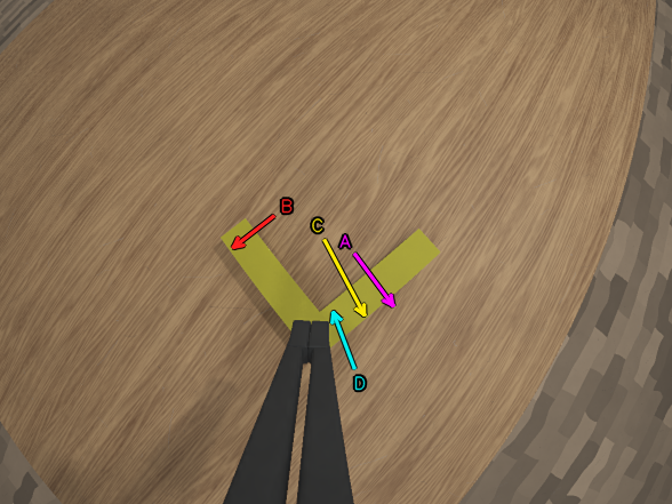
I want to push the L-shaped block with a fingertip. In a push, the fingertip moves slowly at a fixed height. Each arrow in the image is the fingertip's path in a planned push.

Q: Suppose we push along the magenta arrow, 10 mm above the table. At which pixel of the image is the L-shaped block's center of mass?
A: [325, 286]

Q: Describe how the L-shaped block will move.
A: It slides, and turns clockwise by about 30° (seen from above).
